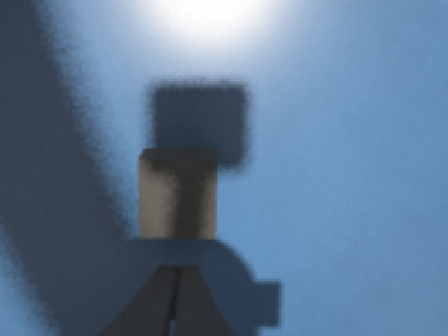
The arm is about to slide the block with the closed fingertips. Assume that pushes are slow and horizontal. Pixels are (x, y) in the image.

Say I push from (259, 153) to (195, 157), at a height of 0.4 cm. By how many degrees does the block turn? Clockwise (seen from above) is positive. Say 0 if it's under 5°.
-33
